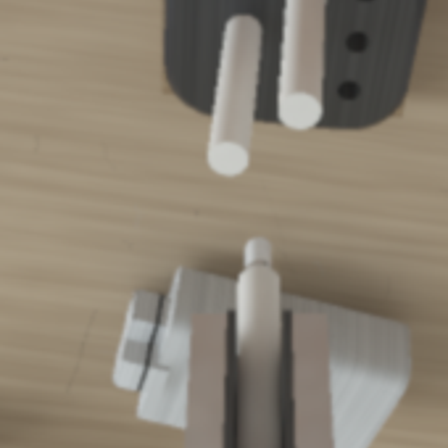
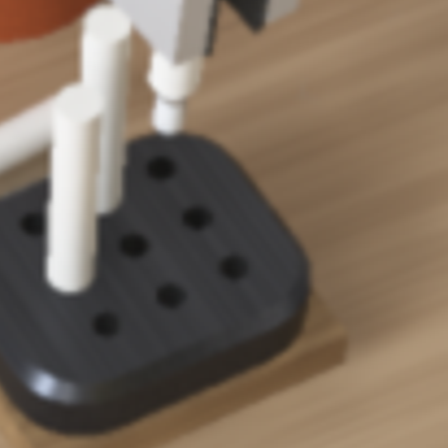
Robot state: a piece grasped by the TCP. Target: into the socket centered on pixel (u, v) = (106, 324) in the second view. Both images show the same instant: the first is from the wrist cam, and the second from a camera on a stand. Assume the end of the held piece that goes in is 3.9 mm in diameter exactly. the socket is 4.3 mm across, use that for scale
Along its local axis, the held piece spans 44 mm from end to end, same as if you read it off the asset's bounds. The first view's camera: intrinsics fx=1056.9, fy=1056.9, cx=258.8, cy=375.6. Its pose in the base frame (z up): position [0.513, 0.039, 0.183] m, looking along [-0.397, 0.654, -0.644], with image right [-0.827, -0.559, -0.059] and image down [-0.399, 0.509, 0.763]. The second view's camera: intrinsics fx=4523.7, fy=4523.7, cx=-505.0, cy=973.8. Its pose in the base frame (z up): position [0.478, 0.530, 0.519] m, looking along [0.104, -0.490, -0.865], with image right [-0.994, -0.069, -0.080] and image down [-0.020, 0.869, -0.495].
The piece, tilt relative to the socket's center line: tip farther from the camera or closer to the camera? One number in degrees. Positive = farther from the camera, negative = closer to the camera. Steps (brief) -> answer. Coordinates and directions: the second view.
Tip at [168, 121]
10 mm back along its center line: [176, 68]
If it were straight, that would be at [172, 70]
The difference has a component of 2.2 px farther from the camera
At about 6.02 px/mm, that's 2.2 / 6.02 = 0.4 mm
Its tail end leans asin(0.4 / 10) = 2° that way, so its tip points closer to the camera
So: -2
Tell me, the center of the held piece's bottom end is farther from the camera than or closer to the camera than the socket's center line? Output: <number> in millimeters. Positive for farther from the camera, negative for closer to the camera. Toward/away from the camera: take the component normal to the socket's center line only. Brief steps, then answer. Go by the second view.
The second view: tip at [168, 121], socket at [106, 324]
The first view: tip at [259, 246], socket at [240, 79]
Let g be the gap along the axis, d the offset away from the second view's camera, and s the offset to the right in the second view
s ≈ 6.4 mm
In the second view it looks 26.4 mm out along the axis: 0.61 g + 0.79 d - 0.01 s = 26.4
In the first view it looks 25.1 mm out along the axis: 0.57 g - 0.71 d + 0.42 s = 25.1
Solving: g = 41.3 mm, d = 1.6 mm
So: 1.6
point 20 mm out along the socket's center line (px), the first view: [232, 147]
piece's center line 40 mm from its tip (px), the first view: [259, 446]
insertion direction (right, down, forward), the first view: [0.06, -0.76, 0.64]
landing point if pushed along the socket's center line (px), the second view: [154, 319]
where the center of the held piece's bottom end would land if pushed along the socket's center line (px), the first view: [272, 94]
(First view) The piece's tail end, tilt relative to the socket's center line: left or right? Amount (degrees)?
right, 3°
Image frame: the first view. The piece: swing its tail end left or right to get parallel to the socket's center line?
left
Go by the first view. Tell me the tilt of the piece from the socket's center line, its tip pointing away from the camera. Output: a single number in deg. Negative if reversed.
0
